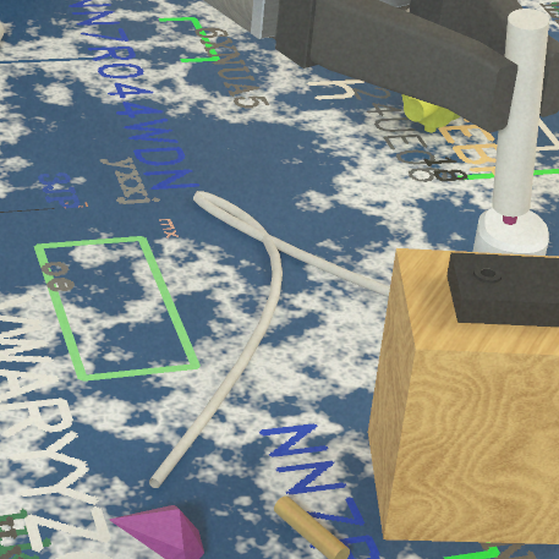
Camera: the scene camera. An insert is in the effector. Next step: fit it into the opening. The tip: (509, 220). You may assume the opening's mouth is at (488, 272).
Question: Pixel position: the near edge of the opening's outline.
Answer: (487, 276)
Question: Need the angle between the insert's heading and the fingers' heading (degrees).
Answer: 91°
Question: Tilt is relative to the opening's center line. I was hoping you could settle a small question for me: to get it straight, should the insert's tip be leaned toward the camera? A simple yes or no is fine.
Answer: Yes
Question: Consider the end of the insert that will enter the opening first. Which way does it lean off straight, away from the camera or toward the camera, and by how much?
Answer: Away from the camera, 6°
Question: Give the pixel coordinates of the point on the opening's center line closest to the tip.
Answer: (498, 218)
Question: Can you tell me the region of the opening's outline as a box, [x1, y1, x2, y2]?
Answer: [480, 268, 495, 276]
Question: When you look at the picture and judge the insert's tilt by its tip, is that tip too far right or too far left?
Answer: The tip is too far right.
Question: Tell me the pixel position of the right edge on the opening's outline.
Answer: (495, 274)
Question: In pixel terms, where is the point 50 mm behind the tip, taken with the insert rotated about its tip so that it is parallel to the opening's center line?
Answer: (535, 90)
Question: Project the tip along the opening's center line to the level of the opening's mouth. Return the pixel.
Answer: (499, 274)
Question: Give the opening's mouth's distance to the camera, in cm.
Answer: 60.7 cm
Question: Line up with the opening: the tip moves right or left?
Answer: left
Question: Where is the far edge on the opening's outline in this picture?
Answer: (488, 268)
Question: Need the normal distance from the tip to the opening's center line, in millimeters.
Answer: 3.9 mm
